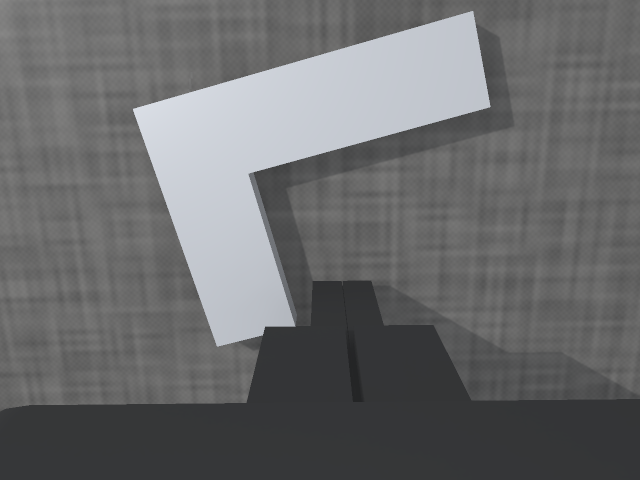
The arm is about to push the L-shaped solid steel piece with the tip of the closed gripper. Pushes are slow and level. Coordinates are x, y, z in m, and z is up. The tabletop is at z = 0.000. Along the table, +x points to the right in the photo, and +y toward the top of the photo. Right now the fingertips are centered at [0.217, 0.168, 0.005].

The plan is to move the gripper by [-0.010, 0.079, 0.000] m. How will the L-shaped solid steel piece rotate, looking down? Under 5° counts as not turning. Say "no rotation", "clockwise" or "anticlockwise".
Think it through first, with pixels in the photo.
The push goes from [341, 307] to [312, 61].
In the photo, it goes mostly up.
The center of mass is at [284, 161].
The push's line passes right of the center of mass.
Pushing up, right of the center of mass, turns it counterclockwise.
Answer: anticlockwise
